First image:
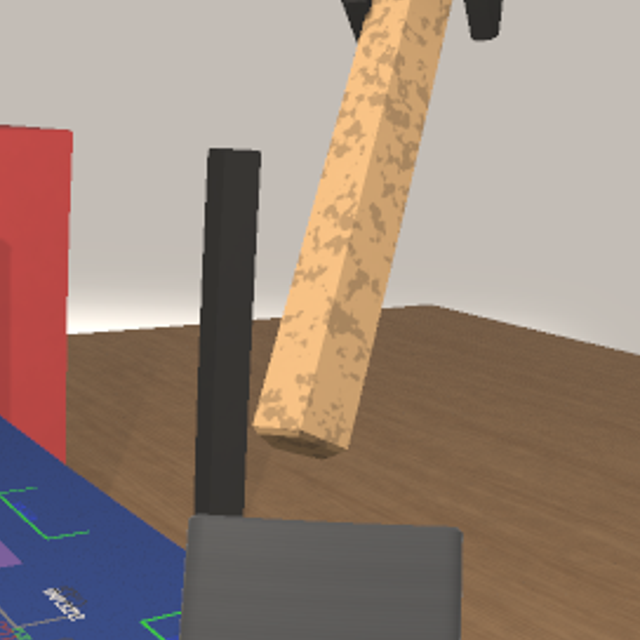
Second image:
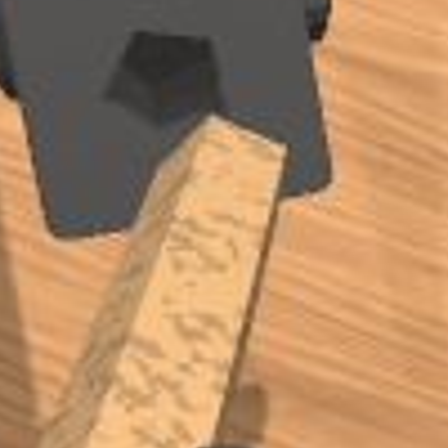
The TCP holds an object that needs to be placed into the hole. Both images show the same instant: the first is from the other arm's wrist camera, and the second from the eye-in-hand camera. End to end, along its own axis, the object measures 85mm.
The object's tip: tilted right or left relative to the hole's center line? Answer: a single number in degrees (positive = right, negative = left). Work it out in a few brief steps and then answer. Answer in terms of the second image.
Tip at (226, 175)
30 mm back along its center line: (176, 332)
If it were straight, that would be at (260, 320)
The difference has a component of 84.6 px left
At about 14.97 px/mm, that's 84.6 / 14.97 = 5.7 mm
Its tail end leans asin(5.7 / 30) = 11° that way, so its tip points right
Answer: 11
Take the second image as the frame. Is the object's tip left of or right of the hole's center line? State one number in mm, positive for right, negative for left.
3.5
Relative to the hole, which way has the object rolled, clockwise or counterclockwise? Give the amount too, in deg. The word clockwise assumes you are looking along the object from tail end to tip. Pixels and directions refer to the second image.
Clockwise, 16°
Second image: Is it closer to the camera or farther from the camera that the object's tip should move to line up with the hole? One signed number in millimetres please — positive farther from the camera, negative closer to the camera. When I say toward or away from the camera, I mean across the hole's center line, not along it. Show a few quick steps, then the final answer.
The second image: tip at (226, 175), hole at (167, 87)
The first image: tip at (298, 446), hole at (325, 539)
Let g be the gap along the axis, d the offset away from the second image's camera, and s the offset to the right in the second image
s ≈ 3.5 mm
In the second image it looks 7.9 mm out along the axis: 0.29 g + 0.96 d - 0.03 s = 7.9
In the first image it looks 10.1 mm out along the axis: 0.99 g - 0.14 d = 10.1
Solving: g = 10.9 mm, d = 5.0 mm
Answer: -5.0
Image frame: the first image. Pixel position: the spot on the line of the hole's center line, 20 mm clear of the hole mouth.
(334, 356)
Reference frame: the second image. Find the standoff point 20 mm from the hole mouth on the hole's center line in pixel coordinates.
(179, 162)
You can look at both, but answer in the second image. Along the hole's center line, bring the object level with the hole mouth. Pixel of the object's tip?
(217, 134)
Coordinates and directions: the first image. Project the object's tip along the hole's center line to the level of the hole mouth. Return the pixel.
(292, 544)
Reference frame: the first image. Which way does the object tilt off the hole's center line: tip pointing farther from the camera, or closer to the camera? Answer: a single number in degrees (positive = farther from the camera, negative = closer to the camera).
0
